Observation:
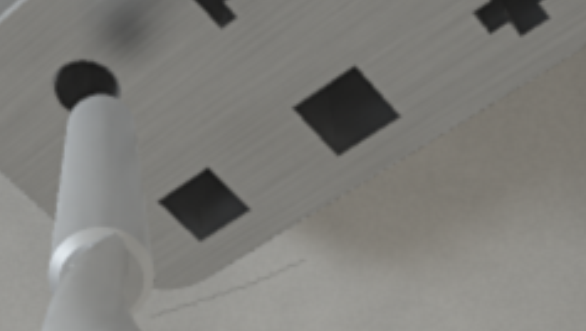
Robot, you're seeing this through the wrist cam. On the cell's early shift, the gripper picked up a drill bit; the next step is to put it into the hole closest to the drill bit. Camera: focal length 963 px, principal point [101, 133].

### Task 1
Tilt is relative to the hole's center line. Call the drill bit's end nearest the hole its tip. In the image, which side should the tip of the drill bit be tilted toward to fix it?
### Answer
Right
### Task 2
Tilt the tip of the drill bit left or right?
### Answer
Right
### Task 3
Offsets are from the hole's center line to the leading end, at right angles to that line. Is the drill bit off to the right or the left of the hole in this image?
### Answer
The right
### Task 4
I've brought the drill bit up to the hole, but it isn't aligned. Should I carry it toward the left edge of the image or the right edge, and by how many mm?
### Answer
The left edge, 3.0 mm
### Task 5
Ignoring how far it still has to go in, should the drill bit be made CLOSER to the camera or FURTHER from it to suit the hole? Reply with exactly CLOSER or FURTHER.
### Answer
FURTHER
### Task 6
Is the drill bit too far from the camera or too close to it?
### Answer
Too close to the camera, by 2.7 mm.
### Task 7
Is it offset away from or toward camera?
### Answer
Toward
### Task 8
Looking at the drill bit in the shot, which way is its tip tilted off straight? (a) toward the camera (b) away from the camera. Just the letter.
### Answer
b
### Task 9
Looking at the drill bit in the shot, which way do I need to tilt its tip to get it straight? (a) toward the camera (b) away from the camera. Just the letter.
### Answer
a
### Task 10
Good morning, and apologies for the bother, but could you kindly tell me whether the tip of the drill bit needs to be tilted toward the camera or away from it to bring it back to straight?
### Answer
Toward
